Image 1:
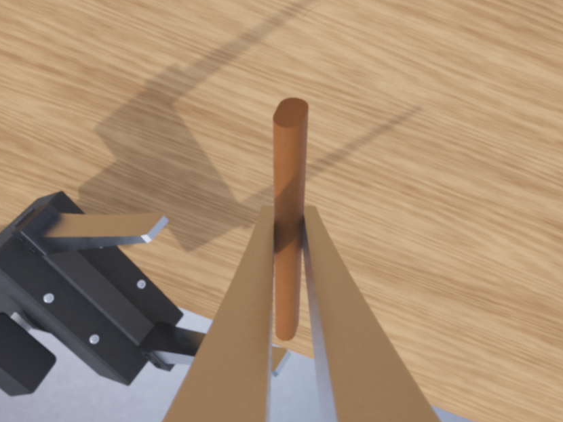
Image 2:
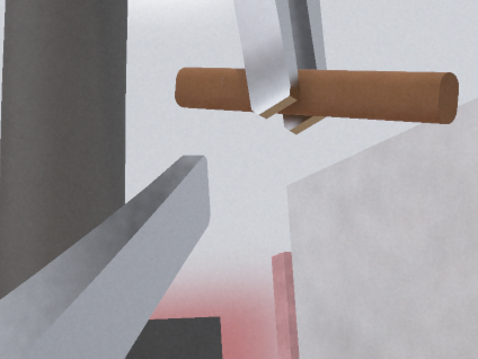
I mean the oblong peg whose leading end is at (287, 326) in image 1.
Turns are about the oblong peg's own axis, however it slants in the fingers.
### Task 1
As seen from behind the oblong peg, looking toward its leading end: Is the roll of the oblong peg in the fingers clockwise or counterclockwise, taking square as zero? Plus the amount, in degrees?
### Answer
clockwise, 16°
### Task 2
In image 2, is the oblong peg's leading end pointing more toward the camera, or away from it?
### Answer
toward
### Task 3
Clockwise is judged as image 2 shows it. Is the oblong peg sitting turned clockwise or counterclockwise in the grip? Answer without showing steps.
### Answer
counterclockwise
